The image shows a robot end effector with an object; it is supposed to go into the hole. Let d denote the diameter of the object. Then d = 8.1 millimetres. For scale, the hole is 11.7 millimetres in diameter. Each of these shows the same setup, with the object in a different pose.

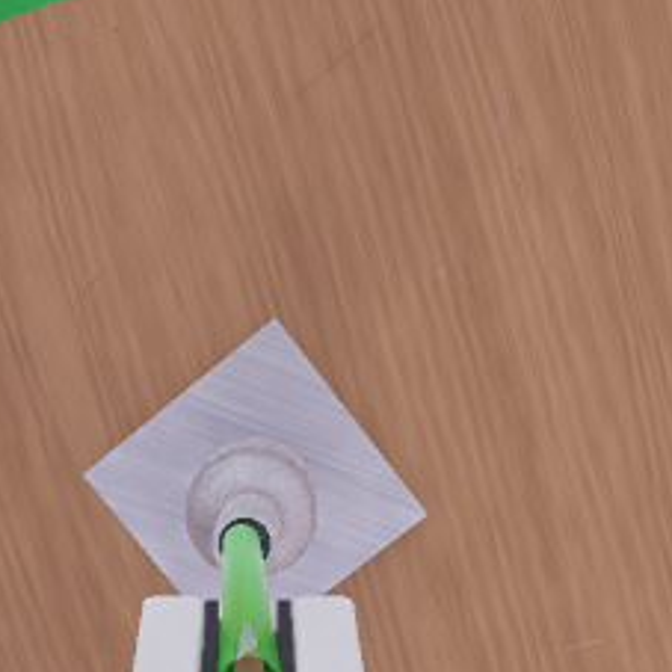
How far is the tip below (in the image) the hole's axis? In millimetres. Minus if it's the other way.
-0.4
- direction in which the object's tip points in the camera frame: [-0.02, -0.19, 0.98]

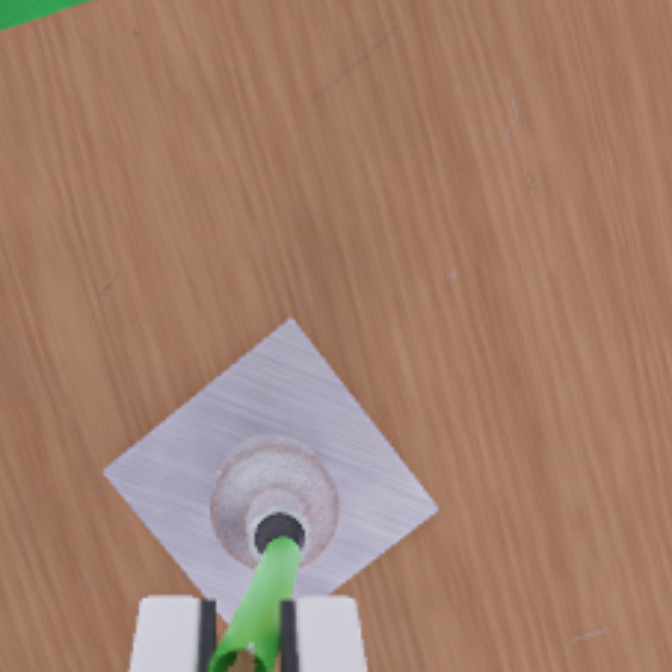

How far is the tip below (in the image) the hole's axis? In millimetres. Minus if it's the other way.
2.5
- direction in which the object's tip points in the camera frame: [0.09, -0.15, 0.98]

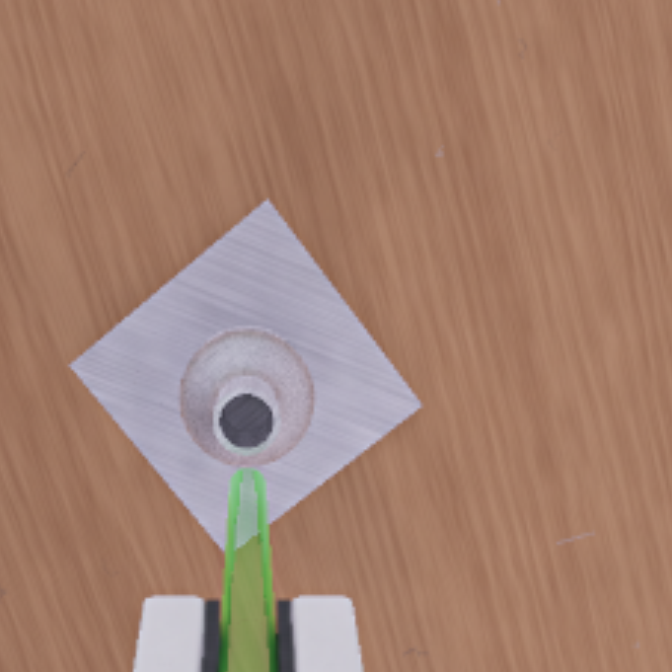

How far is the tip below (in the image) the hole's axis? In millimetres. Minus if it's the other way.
13.7
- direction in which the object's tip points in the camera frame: [0.00, -0.34, 0.94]

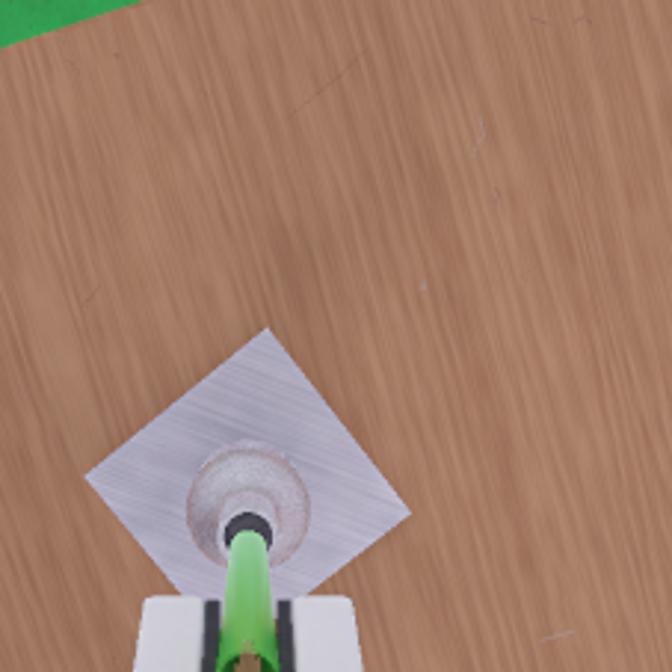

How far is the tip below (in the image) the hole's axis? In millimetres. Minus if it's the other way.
0.0
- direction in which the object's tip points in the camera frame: [0.00, -0.17, 0.99]

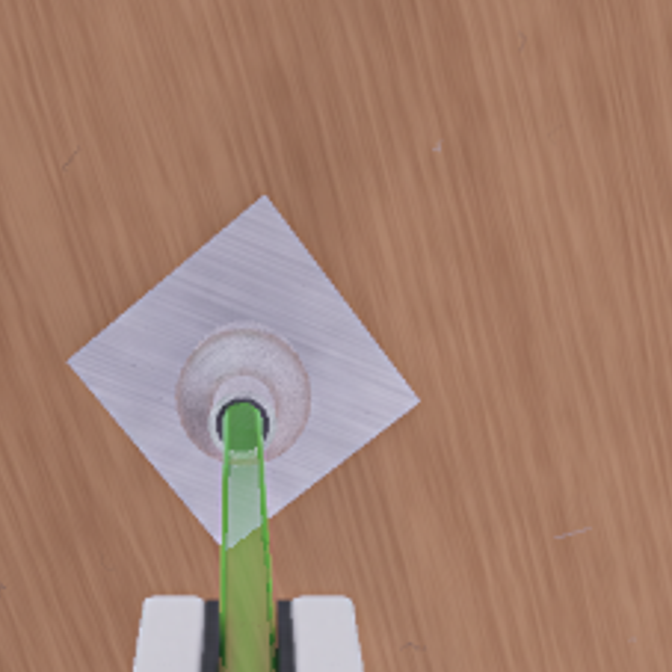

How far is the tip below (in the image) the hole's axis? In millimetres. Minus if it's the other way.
-1.4
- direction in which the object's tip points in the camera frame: [-0.01, -0.51, 0.86]

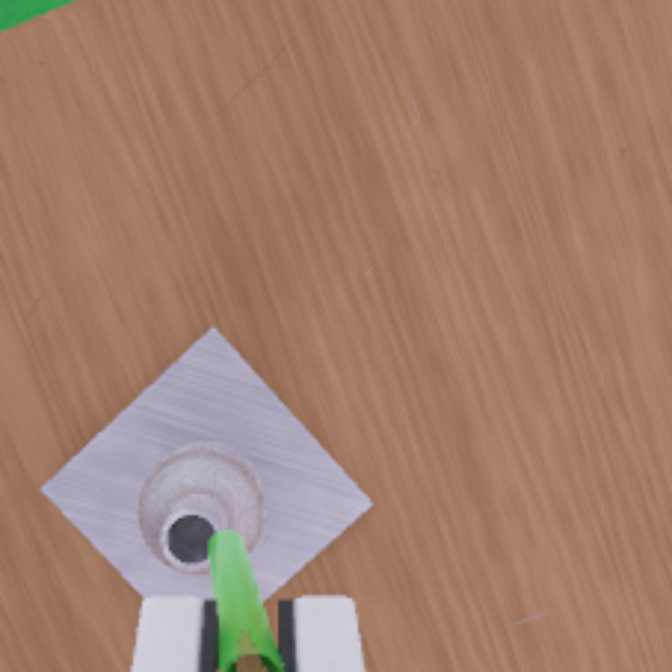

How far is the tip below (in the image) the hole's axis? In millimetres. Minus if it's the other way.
-0.4
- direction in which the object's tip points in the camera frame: [-0.05, -0.18, 0.98]

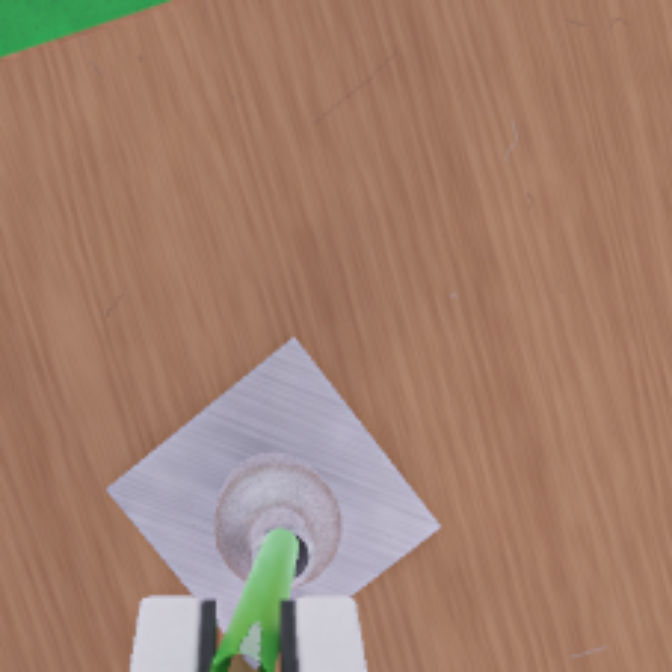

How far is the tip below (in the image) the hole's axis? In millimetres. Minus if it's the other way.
-3.8
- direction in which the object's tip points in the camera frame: [0.08, -0.18, 0.98]

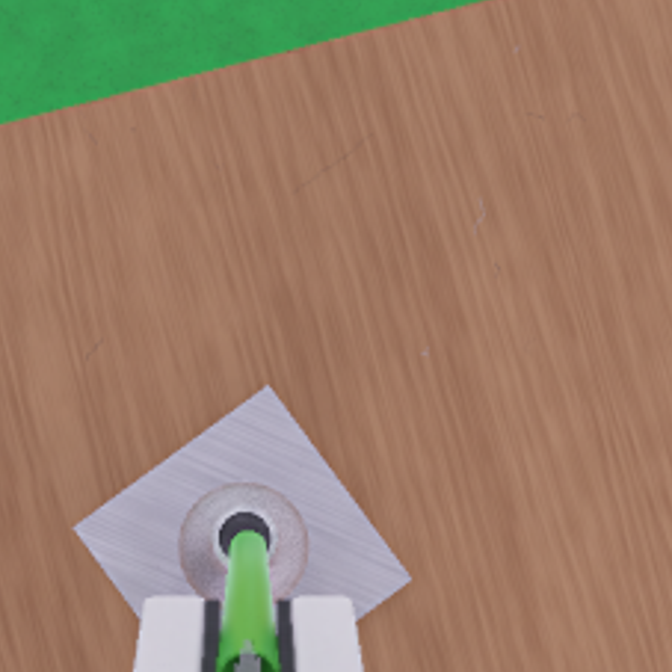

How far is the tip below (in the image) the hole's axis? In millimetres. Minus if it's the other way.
2.6
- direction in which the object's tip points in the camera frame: [0.00, -0.17, 0.99]
